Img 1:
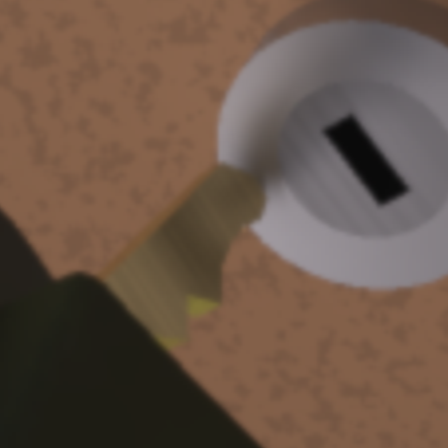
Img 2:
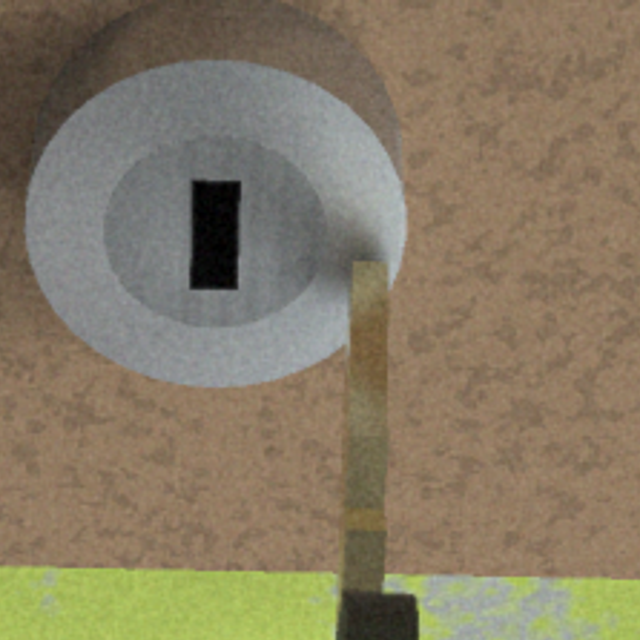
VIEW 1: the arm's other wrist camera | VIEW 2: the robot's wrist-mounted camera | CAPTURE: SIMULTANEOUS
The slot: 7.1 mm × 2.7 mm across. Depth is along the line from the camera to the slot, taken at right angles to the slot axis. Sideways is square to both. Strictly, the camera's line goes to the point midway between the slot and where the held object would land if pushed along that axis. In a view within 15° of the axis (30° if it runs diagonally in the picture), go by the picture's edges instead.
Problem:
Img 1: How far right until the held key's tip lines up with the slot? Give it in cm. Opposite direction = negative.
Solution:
0.6
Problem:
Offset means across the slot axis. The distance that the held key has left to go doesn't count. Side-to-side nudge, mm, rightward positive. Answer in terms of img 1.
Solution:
6 mm
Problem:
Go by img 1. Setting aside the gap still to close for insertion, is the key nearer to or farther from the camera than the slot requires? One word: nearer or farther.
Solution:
farther
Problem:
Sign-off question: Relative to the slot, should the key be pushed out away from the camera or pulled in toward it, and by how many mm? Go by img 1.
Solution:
In toward the camera, 6 mm
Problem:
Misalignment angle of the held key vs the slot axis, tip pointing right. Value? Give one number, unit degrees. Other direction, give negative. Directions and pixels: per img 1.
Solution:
5
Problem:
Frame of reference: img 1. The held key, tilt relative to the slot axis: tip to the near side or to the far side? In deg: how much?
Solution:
Far side, 6°
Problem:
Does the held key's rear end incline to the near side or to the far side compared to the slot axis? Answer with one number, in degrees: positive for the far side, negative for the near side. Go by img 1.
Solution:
-6
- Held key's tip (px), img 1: (248, 192)
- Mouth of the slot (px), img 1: (366, 160)
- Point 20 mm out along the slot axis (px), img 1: (310, 310)
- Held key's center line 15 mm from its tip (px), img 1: (179, 271)
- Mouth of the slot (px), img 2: (214, 235)
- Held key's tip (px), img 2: (369, 274)
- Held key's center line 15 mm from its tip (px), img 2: (363, 480)
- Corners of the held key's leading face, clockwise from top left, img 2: (352, 260), (389, 262), (385, 288), (349, 286)
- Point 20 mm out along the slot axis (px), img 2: (206, 480)
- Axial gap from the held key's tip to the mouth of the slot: 0.0 cm
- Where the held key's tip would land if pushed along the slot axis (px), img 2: (369, 271)
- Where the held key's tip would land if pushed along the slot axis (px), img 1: (249, 190)
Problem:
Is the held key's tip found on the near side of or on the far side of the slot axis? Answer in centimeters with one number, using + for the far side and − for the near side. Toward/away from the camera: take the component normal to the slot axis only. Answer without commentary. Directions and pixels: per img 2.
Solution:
0.3
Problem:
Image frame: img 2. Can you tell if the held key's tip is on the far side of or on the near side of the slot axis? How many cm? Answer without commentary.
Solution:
Far side, 0.3 cm
